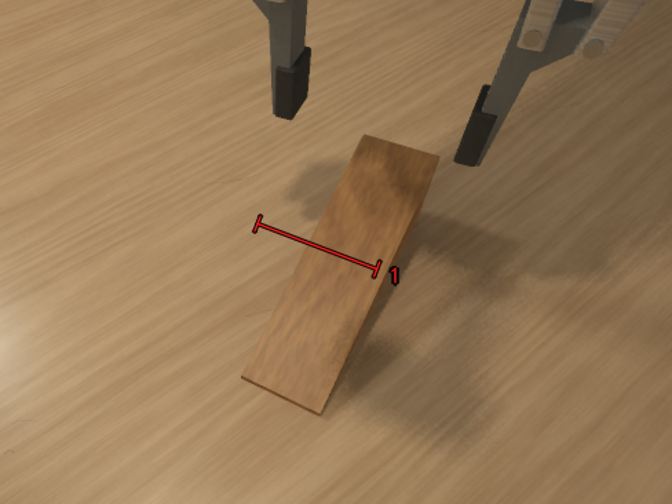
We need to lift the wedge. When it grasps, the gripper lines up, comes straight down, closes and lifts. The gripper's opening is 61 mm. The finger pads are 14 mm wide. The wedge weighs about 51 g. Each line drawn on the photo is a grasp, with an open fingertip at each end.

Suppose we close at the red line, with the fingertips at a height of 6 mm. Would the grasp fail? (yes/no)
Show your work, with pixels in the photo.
Open fingertips: [257, 223] and [376, 269]
Way in: a finger hits the wedge at [406, 229].
Answer: yes
